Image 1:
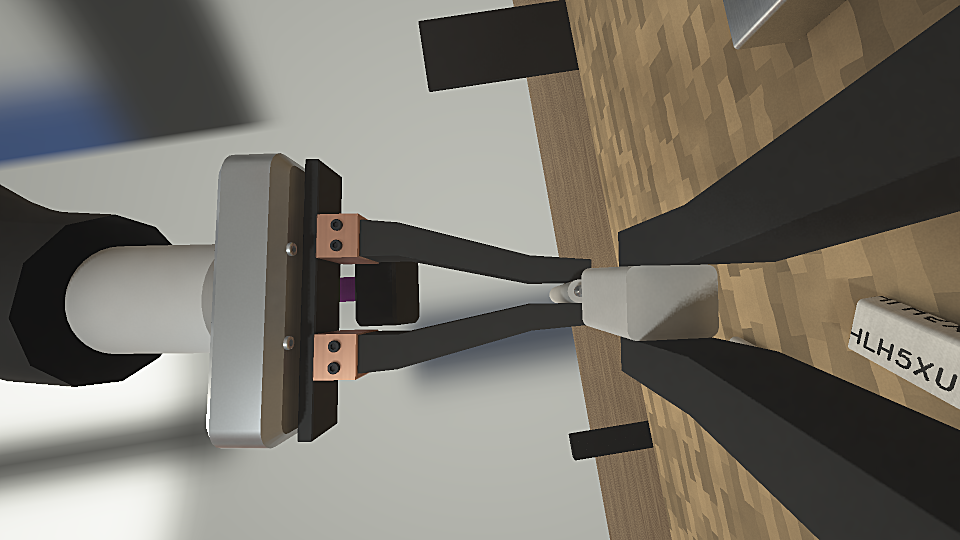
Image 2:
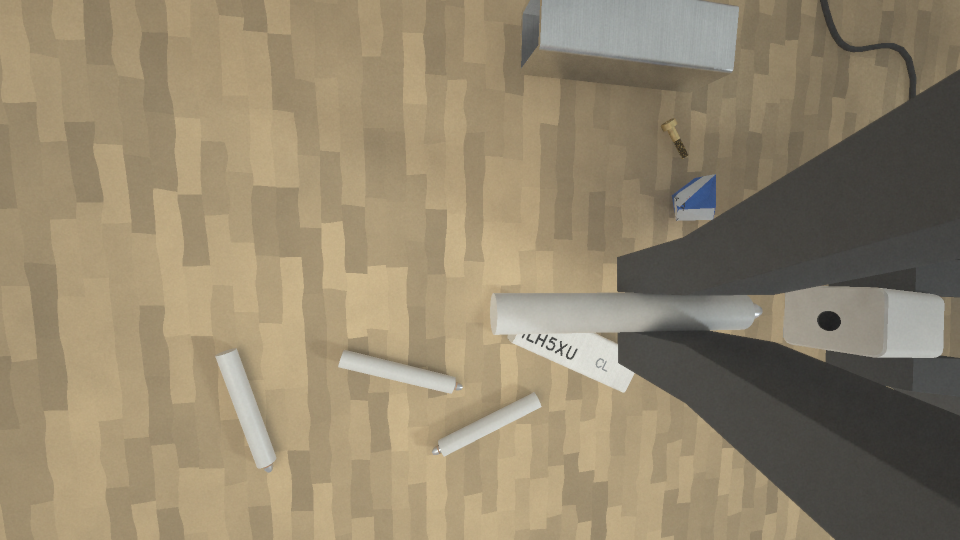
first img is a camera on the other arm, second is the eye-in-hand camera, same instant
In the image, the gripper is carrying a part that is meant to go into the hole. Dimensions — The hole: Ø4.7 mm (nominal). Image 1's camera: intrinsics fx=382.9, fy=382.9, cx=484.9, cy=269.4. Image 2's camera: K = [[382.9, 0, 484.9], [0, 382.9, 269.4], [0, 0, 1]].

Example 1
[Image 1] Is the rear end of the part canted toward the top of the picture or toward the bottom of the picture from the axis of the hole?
down

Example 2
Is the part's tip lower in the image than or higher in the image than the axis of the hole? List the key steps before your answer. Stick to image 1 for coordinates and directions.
Tip at (582, 290), hole at (618, 298)
Gap along the axis ≈ 25.4 mm
Pushed straight in, it lands at (618, 294)
Its miss has a component of 4.9 px toward the top of the picture
Scale that way ≈ 3.59 px/mm
Offset = 4.9 / 3.59 = 1.4 mm
Answer: higher

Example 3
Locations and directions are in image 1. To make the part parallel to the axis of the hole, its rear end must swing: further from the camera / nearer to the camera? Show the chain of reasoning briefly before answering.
Tip at (582, 290)
50 mm back along its center line: (561, 294)
If it were straight, that would be at (540, 286)
The difference has a component of 20.8 px further from the camera
At about 2.03 px/mm, that's 20.8 / 2.03 = 10.2 mm
Its rear end leans asin(10.2 / 50) = 12° that way, so its tip points nearer to the camera
Answer: nearer
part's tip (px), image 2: (758, 310)
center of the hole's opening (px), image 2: (828, 320)
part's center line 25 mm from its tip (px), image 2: (657, 311)
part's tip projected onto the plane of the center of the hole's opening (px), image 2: (828, 315)

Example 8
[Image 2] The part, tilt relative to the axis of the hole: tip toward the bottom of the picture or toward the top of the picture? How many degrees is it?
4 deg up

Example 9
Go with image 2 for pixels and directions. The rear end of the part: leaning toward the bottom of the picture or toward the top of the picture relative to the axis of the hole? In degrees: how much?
4 deg down
